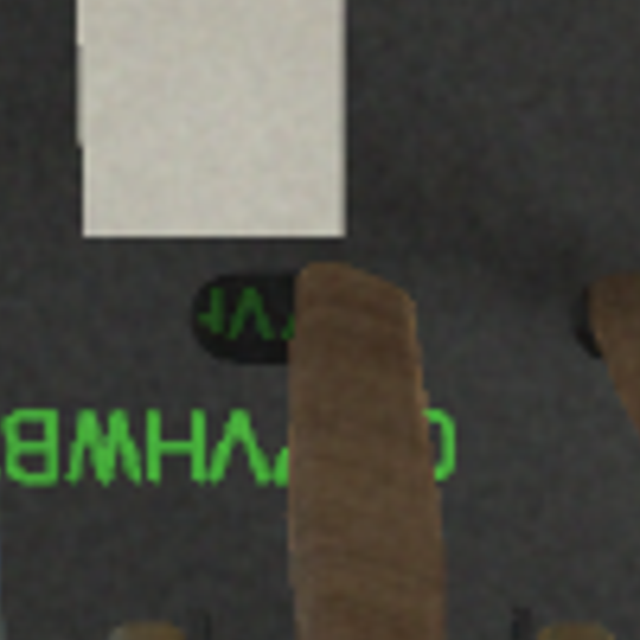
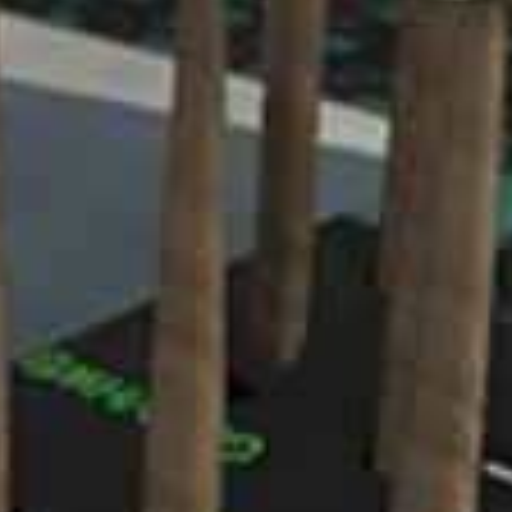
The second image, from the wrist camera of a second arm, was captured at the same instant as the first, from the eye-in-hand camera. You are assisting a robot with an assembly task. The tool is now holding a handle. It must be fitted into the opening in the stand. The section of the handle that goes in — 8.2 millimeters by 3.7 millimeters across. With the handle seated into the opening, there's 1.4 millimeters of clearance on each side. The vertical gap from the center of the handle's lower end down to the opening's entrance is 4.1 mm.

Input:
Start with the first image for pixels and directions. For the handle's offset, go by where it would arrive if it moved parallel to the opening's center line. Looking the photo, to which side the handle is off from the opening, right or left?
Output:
Right
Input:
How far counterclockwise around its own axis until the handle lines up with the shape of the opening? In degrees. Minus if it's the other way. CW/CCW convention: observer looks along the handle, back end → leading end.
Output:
19.9
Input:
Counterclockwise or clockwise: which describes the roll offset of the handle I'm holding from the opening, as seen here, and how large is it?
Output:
Clockwise, 19.9°.
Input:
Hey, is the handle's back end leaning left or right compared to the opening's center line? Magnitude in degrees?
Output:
0.0°
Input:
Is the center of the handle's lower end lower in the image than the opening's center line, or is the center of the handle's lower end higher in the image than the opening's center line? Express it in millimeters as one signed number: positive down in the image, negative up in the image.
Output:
-3
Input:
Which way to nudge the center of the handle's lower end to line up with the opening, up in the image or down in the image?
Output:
Down
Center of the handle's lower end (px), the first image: (353, 285)
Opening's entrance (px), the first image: (267, 318)
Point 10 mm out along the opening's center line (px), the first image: (264, 357)
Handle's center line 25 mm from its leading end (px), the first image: (358, 389)
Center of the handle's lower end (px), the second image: (275, 358)
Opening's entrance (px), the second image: (212, 384)
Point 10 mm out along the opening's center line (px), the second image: (216, 302)
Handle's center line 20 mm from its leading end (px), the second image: (286, 189)
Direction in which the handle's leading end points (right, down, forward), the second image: [0.02, 0.88, 0.47]
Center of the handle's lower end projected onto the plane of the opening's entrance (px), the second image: (273, 391)
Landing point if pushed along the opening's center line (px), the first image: (352, 270)
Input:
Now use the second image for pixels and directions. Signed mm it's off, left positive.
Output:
-7 mm
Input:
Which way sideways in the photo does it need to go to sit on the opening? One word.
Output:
left
